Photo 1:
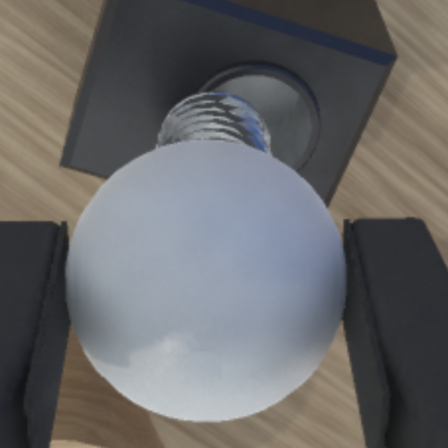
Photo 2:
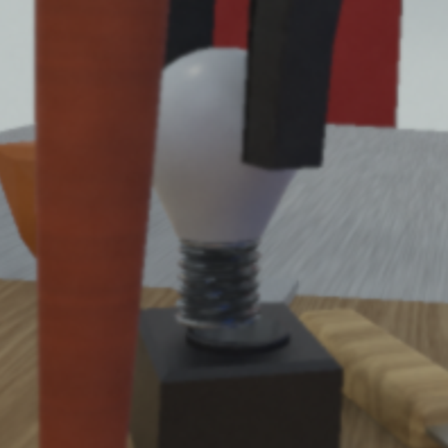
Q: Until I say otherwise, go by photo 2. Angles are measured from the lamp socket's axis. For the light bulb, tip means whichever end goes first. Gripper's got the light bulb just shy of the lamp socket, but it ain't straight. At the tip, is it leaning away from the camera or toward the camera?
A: Toward
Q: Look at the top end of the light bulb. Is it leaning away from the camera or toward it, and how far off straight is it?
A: Away from the camera, 2 degrees
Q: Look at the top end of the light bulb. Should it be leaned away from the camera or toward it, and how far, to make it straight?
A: Toward the camera, 2 degrees
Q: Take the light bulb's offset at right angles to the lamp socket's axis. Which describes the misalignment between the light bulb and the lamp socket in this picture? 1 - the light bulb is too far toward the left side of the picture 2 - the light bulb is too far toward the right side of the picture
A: 1
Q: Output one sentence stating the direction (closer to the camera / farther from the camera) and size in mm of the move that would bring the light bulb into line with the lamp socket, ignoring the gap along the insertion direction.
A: Move it 4.3 mm closer to the camera.
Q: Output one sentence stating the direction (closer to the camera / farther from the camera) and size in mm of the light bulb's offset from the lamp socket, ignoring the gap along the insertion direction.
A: The light bulb is 4.3 mm farther from the camera.
